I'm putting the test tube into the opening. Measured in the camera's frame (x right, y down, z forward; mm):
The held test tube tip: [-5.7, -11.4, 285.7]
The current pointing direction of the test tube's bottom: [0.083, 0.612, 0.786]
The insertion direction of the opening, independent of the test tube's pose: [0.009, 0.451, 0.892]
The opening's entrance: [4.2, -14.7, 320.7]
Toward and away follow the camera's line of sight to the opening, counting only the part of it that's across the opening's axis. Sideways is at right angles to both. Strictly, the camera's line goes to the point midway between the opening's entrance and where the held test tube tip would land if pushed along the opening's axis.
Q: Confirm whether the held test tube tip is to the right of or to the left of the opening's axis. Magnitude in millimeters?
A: left, 10.1 mm
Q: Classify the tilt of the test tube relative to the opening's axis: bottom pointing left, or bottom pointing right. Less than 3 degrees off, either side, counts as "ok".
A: right
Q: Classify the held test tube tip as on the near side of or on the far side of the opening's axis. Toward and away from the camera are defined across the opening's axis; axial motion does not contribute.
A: near side
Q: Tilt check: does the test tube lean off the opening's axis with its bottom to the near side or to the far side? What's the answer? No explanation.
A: near side
